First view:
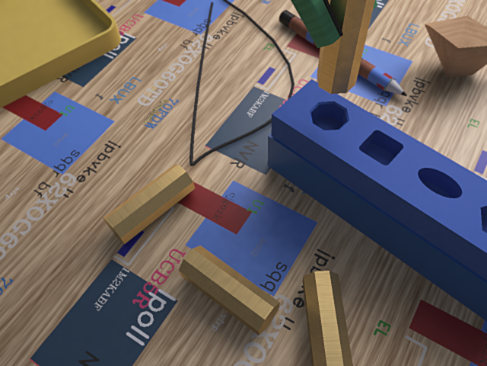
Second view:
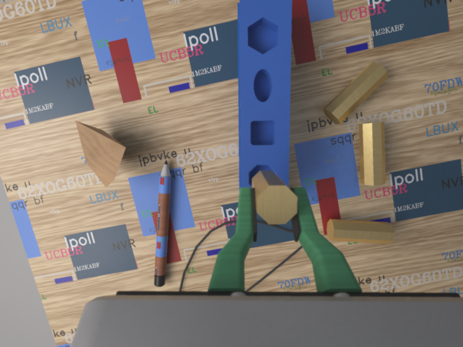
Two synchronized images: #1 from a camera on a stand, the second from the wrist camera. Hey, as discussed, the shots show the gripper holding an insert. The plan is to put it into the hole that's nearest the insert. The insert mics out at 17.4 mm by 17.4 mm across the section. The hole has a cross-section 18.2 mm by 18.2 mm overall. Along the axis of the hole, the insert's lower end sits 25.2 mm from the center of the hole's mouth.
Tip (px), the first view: (335, 80)
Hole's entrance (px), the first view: (329, 115)
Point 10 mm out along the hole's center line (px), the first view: (331, 102)
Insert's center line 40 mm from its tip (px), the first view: (349, 6)
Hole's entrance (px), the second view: (262, 178)
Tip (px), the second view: (265, 184)
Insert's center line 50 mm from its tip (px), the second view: (276, 204)
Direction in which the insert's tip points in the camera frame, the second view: [0.03, -0.14, 0.99]
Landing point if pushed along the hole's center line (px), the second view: (262, 177)
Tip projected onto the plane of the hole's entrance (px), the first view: (329, 115)
